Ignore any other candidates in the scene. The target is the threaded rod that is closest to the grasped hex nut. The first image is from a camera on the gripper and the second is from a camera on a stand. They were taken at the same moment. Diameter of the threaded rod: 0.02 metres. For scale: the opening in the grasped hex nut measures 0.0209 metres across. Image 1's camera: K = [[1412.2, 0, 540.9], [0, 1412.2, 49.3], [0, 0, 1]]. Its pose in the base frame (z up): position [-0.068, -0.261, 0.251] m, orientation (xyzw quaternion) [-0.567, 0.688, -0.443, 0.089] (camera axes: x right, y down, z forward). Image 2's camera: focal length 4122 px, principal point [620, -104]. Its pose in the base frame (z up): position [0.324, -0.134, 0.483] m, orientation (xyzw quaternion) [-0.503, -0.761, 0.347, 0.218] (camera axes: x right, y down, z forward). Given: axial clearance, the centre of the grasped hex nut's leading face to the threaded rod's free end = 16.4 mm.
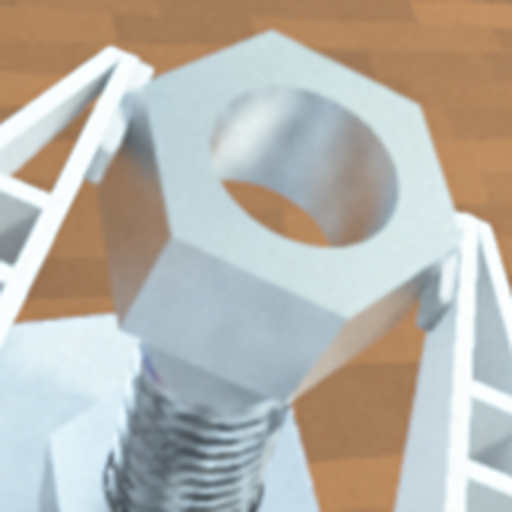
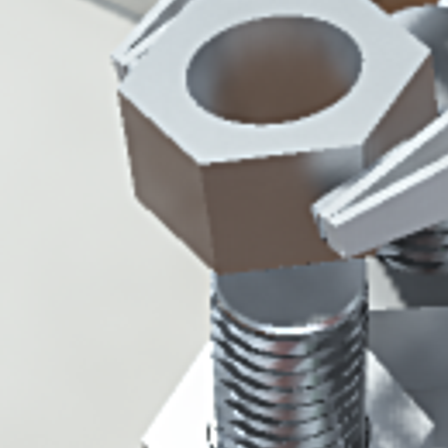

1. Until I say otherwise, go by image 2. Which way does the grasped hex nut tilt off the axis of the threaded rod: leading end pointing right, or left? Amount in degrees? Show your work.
Leading end at [290, 181]
10 mm back along its center line: [280, 115]
If it were straight, that would be at [290, 123]
The difference has a component of 9.5 px left
At about 8.5 px/mm, that's 9.5 / 8.5 = 1.1 mm
Its tail end leans asin(1.1 / 10) = 6° that way, so its leading end points right
Final answer: right, 6°
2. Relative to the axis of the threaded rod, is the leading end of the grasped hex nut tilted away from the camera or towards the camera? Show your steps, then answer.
If it were straight, the grasped hex nut would be seen about 43° from end-on
It's seen about 51° from end-on
Its tail end leans 51 - 43 = 8° away from the camera, so its leading end points towards the camera
Final answer: towards
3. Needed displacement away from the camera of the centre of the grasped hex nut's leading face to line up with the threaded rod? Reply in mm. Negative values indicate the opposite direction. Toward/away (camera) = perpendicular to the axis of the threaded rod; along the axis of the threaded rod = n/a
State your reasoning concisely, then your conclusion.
Image 2: leading end at [290, 181], threaded rod at [289, 271]
Image 1: leading end at [249, 256], threaded rod at [225, 342]
Let g be the gap along the axis, d the offset away from image 2's camera, and s the offset to the right in image 2
s ≈ 0.1 mm
In image 2 it looks 10.7 mm out along the axis: 0.66 g + 0.75 d = 10.7
In image 1 it looks 9.6 mm out along the axis: 0.59 g - 0.5 d - 0.63 s = 9.6
Solving: g = 16.3 mm, d = -0.1 mm
Final answer: 0.1
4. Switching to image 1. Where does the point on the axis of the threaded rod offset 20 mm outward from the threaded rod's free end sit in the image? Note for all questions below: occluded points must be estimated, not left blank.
[256, 235]
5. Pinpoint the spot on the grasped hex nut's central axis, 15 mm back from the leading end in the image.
[300, 175]
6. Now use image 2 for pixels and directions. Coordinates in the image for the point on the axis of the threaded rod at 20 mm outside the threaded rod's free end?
[289, 160]
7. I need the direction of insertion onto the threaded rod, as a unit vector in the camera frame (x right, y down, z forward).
[-0.06, 0.72, 0.69]
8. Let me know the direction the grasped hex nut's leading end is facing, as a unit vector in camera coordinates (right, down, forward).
[0.06, 0.81, 0.58]
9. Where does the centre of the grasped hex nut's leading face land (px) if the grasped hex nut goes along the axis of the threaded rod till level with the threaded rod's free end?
[289, 271]
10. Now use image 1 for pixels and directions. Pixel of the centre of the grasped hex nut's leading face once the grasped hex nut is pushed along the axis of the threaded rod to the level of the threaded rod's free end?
[224, 342]
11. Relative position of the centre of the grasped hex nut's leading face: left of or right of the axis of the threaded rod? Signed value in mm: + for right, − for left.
-0.1
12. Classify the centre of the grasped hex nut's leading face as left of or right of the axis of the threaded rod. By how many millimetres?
left, 0.1 mm
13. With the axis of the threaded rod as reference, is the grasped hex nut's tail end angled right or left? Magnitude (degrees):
right, 11°
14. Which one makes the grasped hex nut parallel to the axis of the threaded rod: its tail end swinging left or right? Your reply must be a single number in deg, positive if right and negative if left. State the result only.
-11
